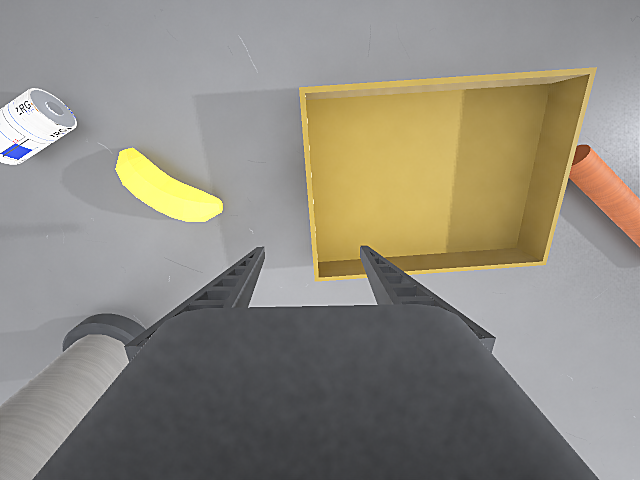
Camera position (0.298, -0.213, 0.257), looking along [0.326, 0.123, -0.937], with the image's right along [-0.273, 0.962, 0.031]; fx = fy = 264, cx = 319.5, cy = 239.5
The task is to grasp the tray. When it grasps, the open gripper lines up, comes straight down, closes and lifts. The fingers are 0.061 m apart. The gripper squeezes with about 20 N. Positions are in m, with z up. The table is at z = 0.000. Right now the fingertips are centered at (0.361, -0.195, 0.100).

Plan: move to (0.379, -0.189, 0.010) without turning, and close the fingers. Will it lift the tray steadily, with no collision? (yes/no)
yes

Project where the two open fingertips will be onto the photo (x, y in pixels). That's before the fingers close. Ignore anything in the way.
(282, 233) and (344, 233)

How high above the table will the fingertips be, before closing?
0.010 m
